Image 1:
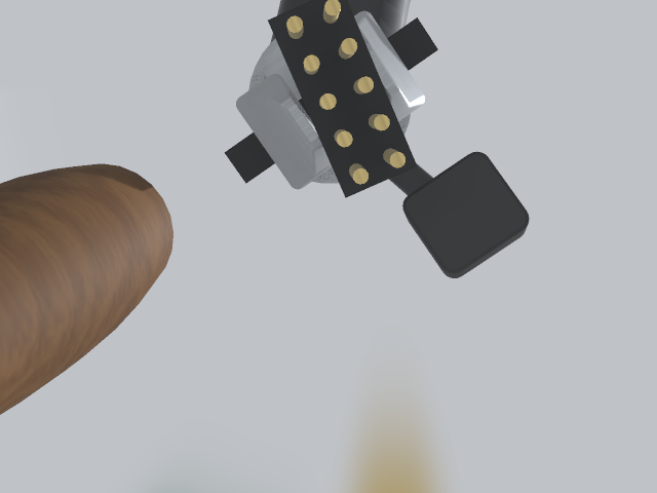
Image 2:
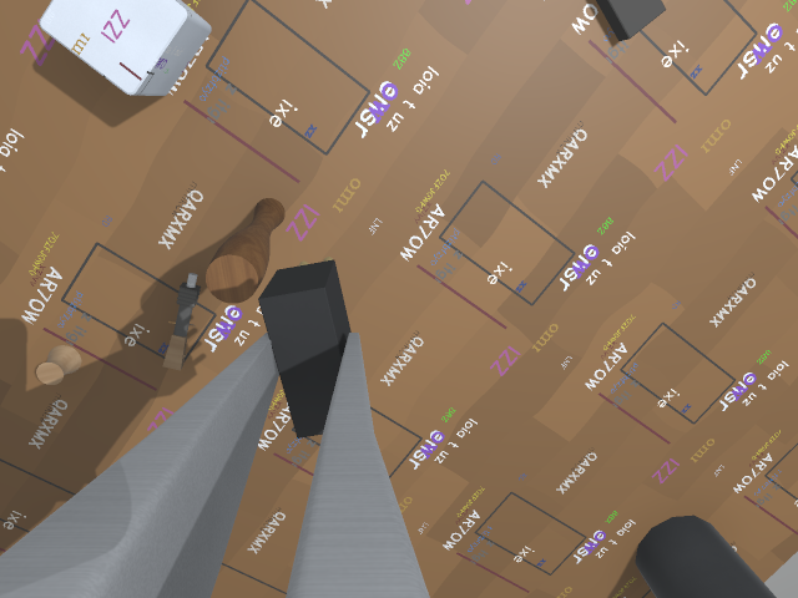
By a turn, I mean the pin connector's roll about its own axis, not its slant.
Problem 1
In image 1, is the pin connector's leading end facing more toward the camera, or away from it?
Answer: Toward

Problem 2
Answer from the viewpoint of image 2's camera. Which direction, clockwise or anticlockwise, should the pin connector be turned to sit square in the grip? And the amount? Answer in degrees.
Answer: Clockwise, 10.7°
